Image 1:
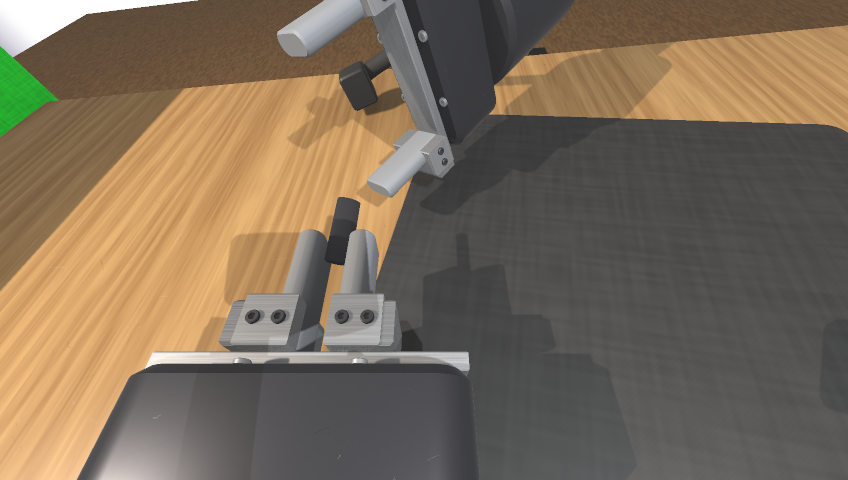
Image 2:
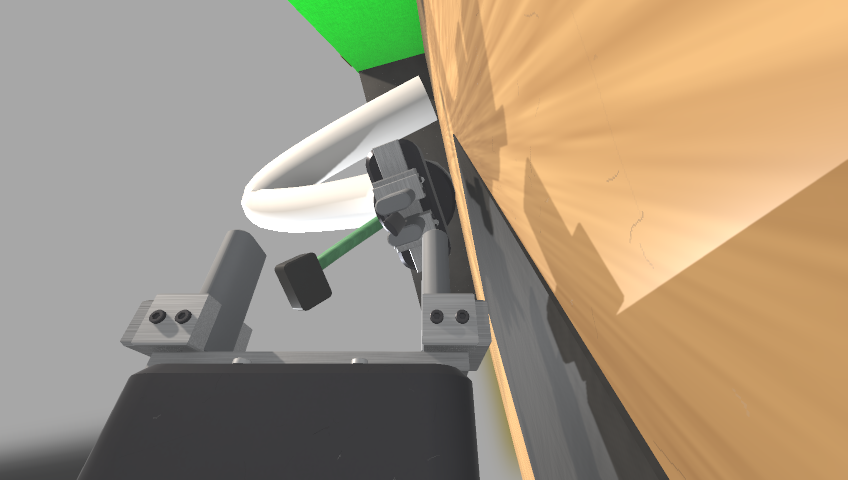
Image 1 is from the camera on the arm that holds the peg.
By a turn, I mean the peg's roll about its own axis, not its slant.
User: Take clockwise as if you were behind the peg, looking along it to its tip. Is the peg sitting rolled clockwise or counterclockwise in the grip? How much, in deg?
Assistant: 22° clockwise
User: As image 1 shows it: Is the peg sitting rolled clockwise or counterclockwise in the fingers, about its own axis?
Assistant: Clockwise
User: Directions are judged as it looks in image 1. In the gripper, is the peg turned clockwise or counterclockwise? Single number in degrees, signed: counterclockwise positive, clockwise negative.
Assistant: -22
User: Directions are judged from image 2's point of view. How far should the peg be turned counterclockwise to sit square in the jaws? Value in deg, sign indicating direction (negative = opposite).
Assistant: -22
